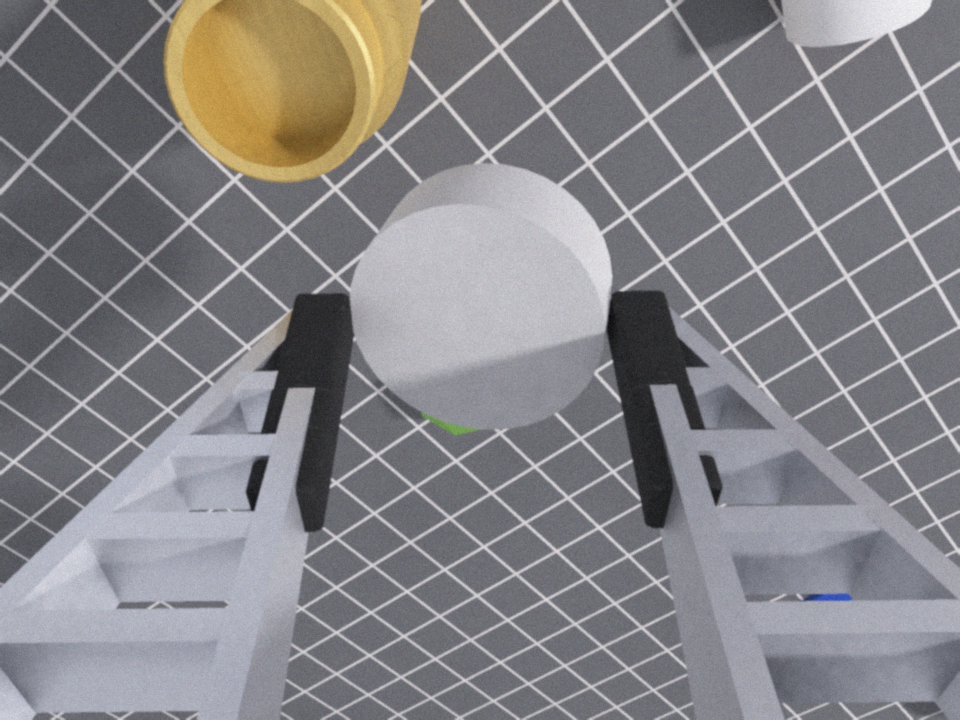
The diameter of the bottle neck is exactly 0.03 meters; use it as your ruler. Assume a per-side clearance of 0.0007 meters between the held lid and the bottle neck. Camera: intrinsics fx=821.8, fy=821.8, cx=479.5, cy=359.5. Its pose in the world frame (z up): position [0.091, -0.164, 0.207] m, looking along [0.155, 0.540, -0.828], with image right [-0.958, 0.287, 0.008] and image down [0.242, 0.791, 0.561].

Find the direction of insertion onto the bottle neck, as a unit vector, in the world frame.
[0.00, 0.00, -1.00]
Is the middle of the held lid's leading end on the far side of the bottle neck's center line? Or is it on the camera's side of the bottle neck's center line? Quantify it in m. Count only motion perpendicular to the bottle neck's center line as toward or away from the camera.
Far side, 0.0147 m
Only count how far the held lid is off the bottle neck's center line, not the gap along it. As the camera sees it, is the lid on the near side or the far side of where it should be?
the far side
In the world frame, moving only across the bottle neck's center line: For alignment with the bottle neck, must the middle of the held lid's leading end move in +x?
Yes
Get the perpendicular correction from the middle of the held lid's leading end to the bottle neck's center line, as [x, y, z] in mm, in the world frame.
[23.6, -32.6, 0.0]
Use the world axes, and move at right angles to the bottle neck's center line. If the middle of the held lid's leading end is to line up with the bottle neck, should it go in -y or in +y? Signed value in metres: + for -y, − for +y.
0.0326
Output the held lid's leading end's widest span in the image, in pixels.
234 px
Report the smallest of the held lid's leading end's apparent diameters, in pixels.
205 px
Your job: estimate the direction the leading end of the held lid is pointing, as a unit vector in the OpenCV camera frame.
[0.19, -0.54, 0.82]
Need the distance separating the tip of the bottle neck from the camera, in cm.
12.8 cm
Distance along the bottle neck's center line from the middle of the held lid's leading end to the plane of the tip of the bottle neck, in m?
0.0121 m
